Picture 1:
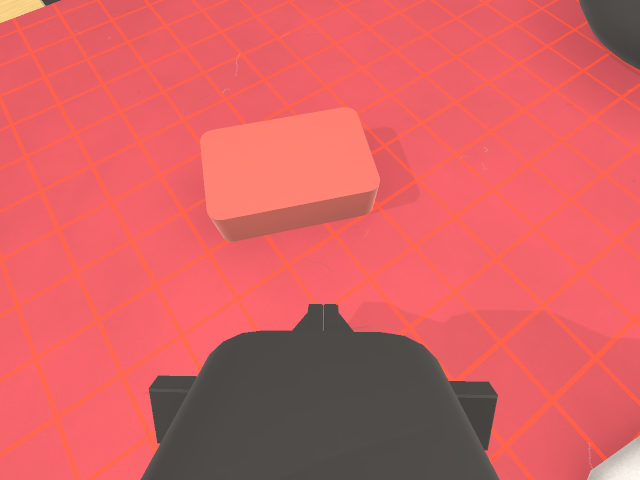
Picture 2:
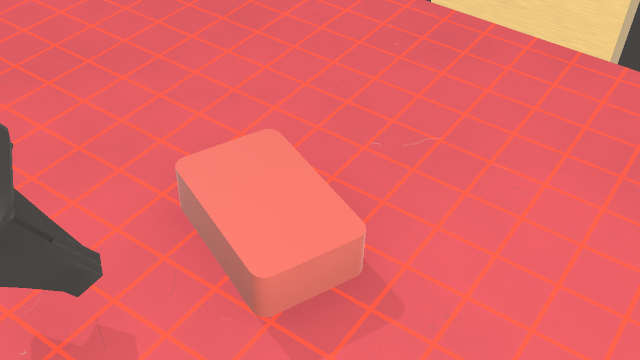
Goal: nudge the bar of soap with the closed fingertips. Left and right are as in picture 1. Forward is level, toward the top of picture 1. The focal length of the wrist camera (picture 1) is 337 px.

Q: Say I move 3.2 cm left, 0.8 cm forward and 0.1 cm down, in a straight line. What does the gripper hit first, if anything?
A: Nothing

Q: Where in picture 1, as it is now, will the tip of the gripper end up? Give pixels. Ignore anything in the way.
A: (246, 300)
